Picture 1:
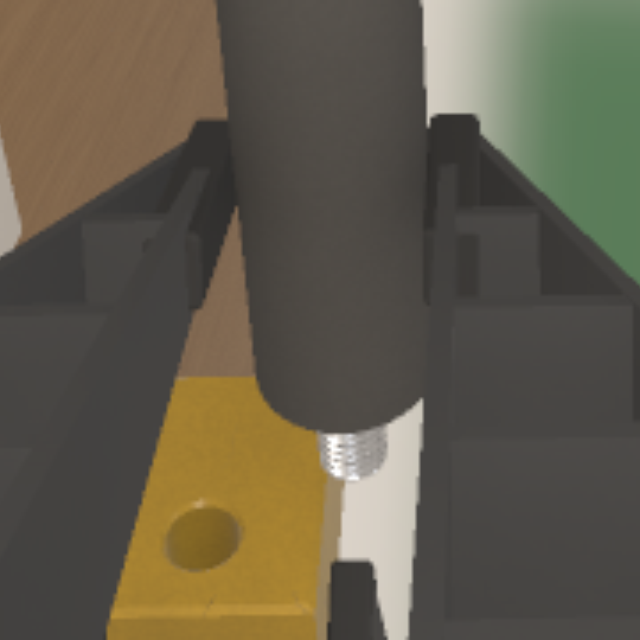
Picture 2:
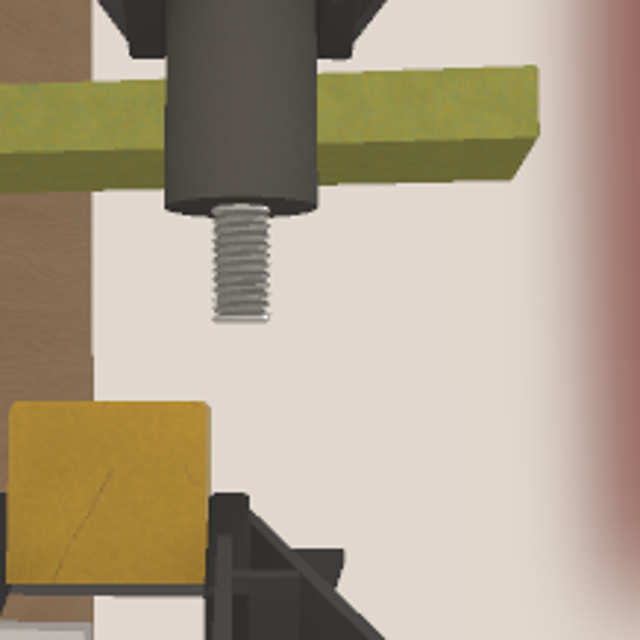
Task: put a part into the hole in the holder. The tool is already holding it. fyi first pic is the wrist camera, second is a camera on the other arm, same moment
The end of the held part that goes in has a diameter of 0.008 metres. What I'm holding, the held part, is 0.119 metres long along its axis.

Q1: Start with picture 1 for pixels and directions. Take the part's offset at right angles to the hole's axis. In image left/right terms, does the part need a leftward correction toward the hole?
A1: Yes
